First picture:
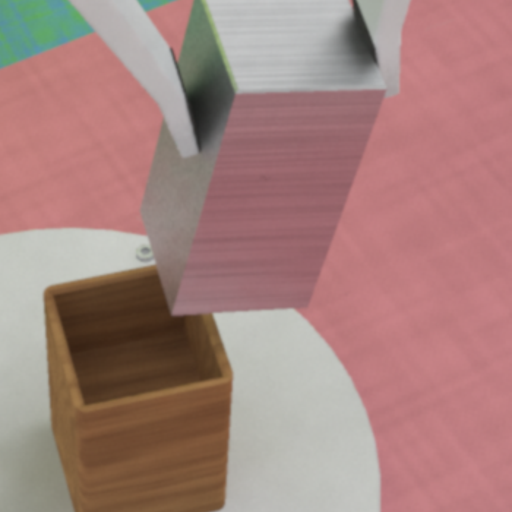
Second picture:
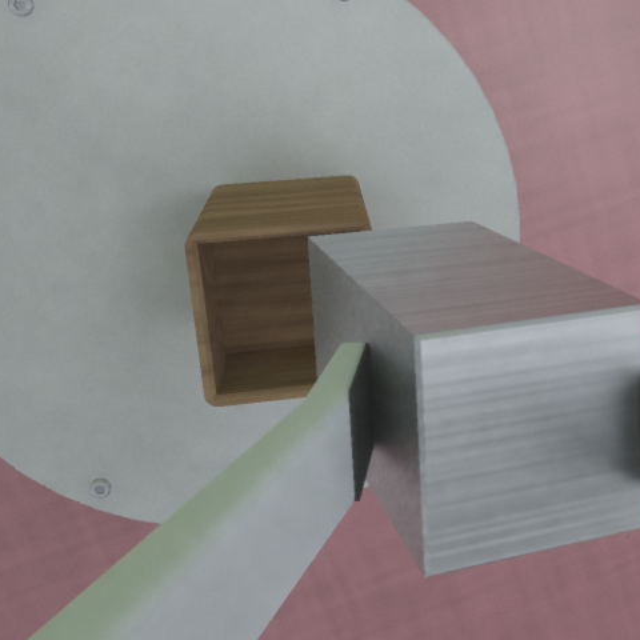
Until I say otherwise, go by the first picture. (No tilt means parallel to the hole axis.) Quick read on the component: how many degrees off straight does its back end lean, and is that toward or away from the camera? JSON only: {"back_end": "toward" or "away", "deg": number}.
{"back_end": "away", "deg": 5}

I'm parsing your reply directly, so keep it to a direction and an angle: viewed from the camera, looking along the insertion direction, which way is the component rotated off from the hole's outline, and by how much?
clockwise 2°

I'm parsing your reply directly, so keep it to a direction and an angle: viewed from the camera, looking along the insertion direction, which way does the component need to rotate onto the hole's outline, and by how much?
counterclockwise 2°

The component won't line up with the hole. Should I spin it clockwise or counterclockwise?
Spin it 2° counterclockwise.

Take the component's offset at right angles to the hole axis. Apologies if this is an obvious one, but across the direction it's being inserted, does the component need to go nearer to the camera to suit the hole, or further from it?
nearer

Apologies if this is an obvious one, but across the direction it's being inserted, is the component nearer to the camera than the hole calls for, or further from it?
further

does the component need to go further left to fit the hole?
yes

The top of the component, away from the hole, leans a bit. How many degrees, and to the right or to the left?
10° to the right

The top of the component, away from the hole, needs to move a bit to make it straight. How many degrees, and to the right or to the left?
10° to the left

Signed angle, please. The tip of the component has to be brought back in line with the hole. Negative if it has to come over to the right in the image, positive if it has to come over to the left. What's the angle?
-10°
